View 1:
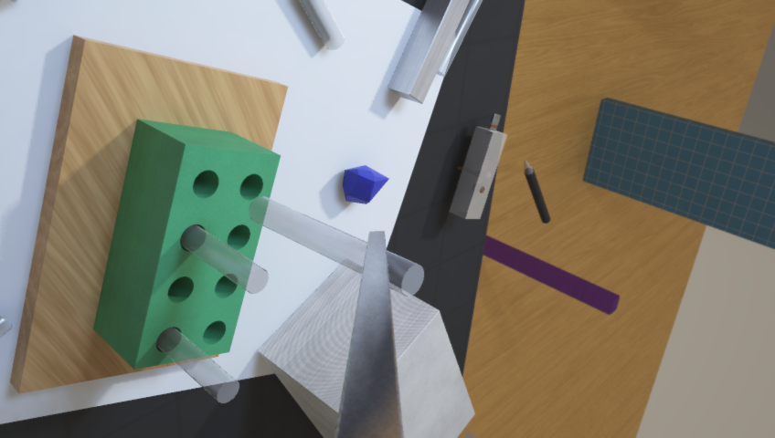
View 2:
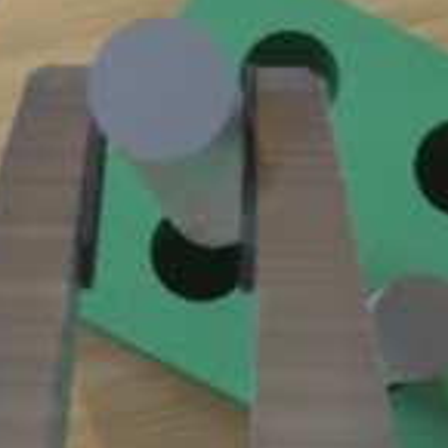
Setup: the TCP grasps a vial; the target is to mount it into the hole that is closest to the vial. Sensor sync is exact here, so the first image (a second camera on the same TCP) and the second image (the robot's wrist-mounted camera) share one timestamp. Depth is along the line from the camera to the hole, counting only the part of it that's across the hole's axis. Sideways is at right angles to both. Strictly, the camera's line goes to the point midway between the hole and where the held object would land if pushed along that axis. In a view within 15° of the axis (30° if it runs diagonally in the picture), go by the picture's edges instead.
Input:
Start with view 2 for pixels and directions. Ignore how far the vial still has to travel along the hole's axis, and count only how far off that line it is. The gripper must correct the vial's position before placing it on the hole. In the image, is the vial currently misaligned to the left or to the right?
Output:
To the right

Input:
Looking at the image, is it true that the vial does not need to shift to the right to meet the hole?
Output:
Yes

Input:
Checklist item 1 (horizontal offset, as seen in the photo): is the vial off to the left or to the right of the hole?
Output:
Right

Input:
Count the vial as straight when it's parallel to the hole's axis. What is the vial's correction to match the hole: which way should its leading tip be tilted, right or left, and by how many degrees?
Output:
Left, 5 degrees

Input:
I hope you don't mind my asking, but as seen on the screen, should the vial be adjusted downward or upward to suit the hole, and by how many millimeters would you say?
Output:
Downward, 3.1 mm

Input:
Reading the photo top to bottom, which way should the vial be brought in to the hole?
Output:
Toward the bottom
